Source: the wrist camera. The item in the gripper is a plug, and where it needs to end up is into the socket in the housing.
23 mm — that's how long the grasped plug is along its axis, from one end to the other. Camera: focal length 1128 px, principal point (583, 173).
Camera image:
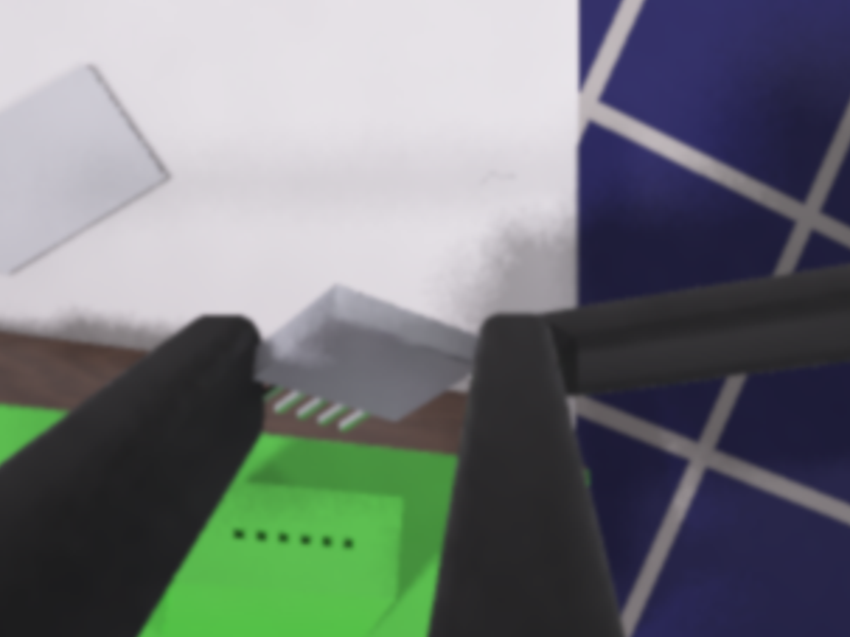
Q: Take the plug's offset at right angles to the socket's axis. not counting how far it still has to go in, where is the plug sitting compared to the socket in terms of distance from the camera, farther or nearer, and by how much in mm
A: farther, 5 mm
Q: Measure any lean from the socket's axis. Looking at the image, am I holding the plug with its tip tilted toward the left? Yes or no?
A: Yes
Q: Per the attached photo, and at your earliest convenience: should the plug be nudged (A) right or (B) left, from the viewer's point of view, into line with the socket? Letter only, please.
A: A
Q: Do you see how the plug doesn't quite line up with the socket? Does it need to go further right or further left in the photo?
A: It needs to go further right.
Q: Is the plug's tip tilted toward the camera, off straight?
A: Yes.
